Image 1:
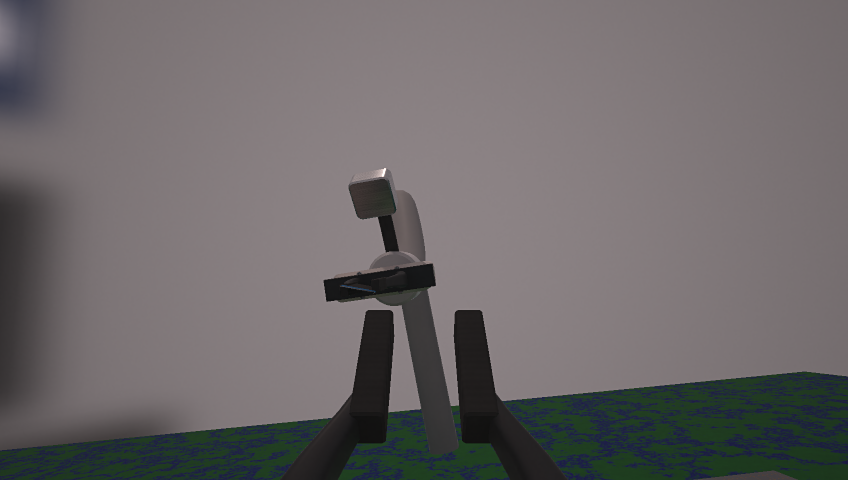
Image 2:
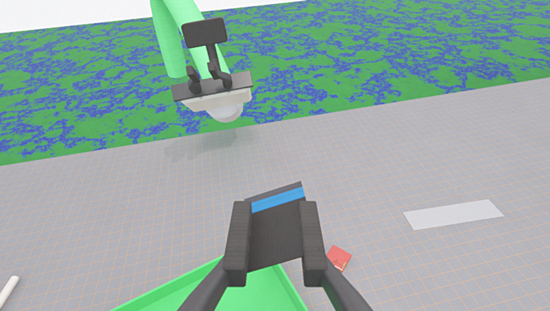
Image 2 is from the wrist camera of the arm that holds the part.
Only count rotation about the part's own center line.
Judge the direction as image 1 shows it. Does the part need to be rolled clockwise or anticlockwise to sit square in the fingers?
anticlockwise
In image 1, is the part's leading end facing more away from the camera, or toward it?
toward
